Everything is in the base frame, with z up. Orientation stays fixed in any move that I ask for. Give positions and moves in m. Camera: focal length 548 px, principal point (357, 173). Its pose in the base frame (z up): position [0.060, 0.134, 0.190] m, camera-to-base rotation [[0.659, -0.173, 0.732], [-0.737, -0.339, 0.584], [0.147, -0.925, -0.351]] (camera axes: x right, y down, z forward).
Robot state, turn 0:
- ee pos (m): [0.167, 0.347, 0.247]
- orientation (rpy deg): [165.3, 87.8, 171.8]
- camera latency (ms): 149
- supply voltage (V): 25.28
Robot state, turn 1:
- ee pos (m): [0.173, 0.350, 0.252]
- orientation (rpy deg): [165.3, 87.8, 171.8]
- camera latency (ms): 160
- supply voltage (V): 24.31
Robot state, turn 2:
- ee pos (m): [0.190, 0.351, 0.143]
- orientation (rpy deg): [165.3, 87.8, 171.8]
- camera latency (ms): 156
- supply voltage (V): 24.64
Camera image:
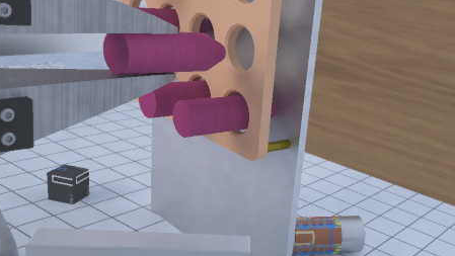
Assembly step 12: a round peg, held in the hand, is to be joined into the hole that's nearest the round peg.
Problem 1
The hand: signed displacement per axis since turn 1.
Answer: [0.017, 0.001, -0.109]
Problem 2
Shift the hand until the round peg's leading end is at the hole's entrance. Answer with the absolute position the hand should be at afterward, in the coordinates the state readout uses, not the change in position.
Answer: [0.200, 0.349, 0.145]
